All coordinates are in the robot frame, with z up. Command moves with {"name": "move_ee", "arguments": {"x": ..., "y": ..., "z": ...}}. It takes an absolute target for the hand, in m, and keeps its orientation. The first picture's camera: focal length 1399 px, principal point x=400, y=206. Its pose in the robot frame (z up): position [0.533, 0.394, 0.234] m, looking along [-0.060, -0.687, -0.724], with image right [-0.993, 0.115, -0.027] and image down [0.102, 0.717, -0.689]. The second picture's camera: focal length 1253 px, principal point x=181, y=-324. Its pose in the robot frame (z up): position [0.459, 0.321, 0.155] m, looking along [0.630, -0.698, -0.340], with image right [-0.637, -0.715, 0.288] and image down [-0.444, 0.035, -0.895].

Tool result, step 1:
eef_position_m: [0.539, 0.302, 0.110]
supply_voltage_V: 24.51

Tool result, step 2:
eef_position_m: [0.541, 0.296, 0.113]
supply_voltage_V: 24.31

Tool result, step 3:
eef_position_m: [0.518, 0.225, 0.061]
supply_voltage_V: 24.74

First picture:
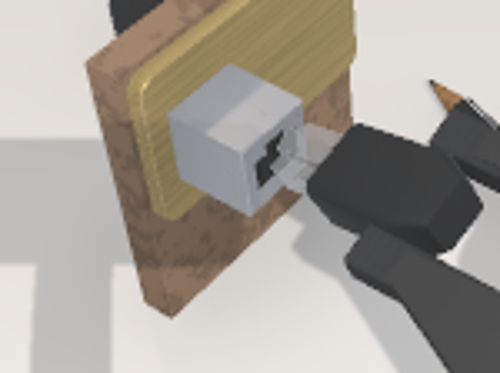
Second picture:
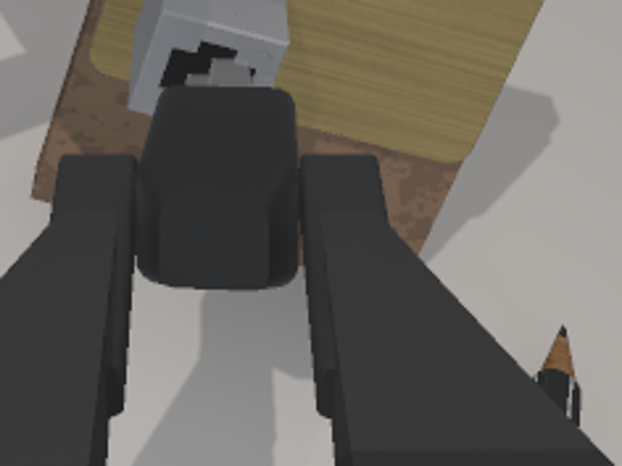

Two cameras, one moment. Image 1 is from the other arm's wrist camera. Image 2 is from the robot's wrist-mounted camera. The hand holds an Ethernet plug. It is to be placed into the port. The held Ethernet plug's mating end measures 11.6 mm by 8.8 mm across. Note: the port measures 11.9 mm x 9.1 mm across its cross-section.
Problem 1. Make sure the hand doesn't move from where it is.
{"name": "move_ee", "arguments": {"x": 0.518, "y": 0.225, "z": 0.061}}
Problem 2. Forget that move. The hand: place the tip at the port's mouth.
{"name": "move_ee", "arguments": {"x": 0.522, "y": 0.226, "z": 0.062}}
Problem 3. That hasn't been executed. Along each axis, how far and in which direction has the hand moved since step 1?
[-0.021, -0.077, -0.049]
